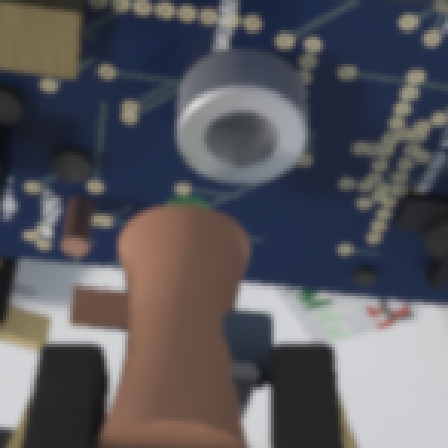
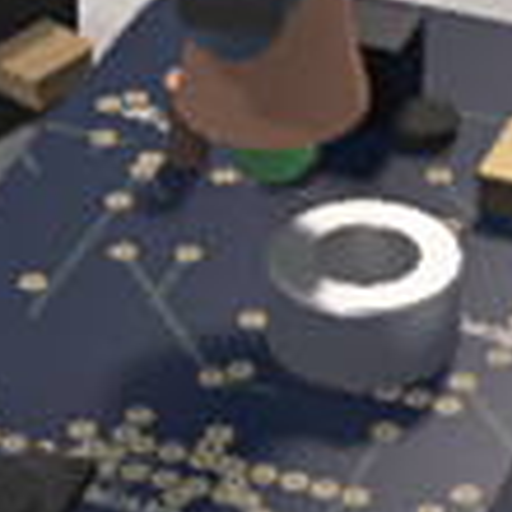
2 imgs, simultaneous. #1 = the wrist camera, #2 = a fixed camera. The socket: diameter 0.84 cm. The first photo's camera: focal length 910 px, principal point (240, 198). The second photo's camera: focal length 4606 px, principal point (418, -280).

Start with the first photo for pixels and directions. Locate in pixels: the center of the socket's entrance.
(242, 140)
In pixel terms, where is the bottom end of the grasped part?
(186, 209)
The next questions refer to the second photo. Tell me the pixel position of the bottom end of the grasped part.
(271, 164)
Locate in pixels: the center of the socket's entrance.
(365, 254)
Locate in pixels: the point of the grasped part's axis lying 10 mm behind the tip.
(271, 51)
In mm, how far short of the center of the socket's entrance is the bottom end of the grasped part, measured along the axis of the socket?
3 mm
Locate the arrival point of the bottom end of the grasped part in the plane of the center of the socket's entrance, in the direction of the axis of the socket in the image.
(271, 194)
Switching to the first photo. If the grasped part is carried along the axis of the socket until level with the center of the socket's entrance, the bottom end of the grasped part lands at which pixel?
(187, 192)
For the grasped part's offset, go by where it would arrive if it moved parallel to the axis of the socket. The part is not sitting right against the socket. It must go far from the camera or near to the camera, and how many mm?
Near to the camera, by 9 mm.
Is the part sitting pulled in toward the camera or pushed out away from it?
Pushed out away from the camera, 9 mm.
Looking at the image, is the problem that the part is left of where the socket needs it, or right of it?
It's left of it.
